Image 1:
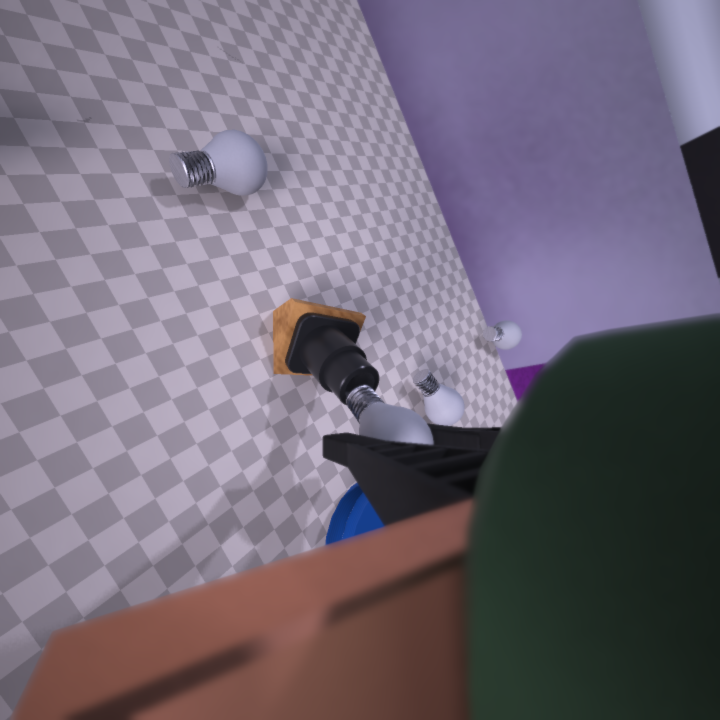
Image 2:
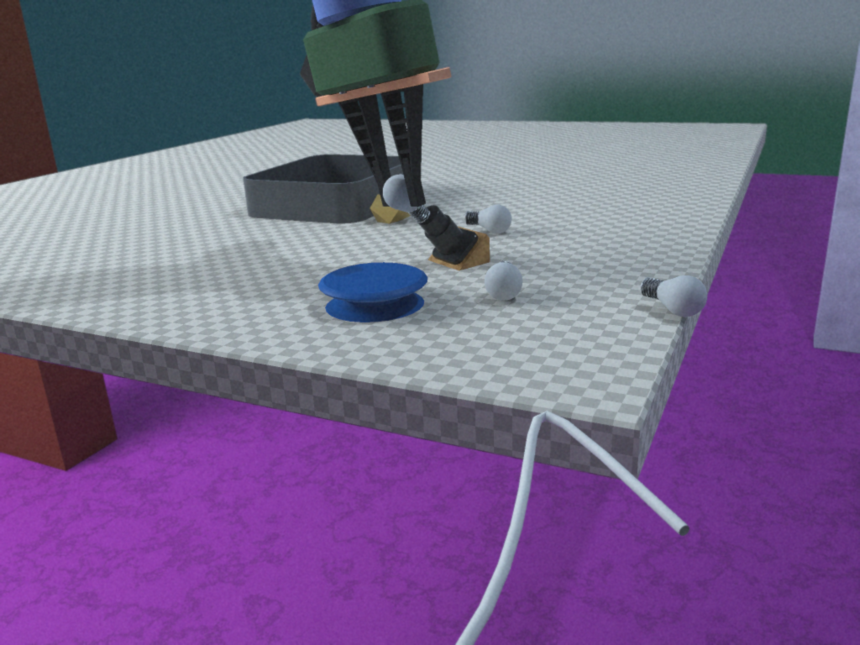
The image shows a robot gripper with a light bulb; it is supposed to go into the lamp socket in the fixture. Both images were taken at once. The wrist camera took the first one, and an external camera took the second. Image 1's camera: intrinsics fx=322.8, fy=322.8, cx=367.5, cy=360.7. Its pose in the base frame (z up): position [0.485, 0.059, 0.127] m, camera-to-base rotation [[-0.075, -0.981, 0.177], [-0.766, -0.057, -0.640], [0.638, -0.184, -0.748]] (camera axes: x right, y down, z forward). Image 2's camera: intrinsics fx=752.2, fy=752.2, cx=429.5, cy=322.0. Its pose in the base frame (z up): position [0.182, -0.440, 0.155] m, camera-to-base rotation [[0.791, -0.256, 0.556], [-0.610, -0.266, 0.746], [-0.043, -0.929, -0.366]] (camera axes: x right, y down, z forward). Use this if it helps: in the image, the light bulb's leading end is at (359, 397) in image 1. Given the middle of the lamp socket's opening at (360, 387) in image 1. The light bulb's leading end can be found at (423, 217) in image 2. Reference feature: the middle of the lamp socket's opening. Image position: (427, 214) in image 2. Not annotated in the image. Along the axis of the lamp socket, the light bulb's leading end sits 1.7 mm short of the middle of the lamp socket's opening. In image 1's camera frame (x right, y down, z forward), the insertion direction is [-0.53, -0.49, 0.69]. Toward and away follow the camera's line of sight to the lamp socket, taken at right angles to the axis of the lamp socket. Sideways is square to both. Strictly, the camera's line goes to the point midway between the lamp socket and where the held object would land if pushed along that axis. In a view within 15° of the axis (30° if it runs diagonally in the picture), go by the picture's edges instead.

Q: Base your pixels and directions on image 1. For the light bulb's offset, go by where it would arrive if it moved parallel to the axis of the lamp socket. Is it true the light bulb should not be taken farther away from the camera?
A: Yes

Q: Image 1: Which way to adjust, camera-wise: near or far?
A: Near.

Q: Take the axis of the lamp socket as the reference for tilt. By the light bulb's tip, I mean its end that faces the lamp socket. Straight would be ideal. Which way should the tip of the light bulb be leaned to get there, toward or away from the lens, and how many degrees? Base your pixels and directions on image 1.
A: Toward the lens, 4°

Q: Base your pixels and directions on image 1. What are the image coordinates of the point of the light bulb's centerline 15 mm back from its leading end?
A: (378, 421)

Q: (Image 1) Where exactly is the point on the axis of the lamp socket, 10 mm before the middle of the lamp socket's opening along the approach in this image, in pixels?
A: (374, 401)

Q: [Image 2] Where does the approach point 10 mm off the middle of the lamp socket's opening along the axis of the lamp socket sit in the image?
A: (419, 205)

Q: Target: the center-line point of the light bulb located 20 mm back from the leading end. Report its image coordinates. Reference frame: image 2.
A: (406, 198)

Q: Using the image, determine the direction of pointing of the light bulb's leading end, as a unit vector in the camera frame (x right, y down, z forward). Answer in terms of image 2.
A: [0.60, 0.57, 0.56]

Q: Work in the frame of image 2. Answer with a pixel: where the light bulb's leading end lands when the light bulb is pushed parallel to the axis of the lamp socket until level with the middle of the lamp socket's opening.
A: (424, 218)

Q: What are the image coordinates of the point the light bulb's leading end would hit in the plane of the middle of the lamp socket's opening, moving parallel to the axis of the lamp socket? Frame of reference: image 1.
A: (357, 394)

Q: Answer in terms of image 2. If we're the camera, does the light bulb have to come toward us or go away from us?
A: away from us
